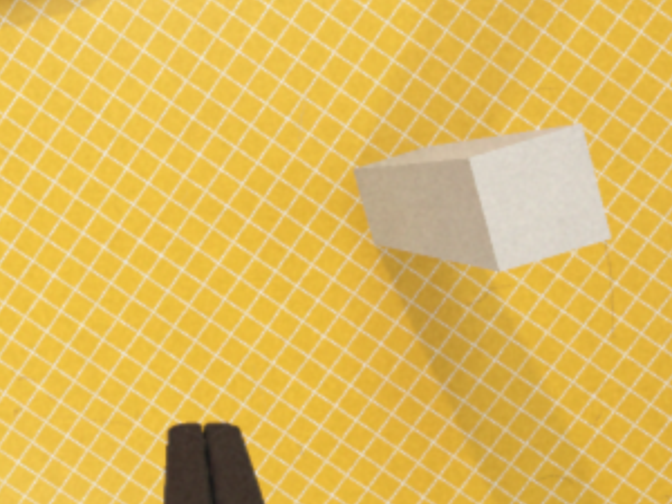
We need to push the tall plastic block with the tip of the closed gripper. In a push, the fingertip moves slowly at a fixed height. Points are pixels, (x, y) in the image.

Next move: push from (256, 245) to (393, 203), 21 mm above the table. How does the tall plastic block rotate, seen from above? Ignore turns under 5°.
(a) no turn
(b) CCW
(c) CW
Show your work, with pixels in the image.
In the image, it goes mostly right.
The center of mass is at (455, 196). Projected to the push's height, it's at (418, 195).
The push's line passes through the center of mass.
Pushing right, through the center of mass, slides it with almost no turn.
Answer: a
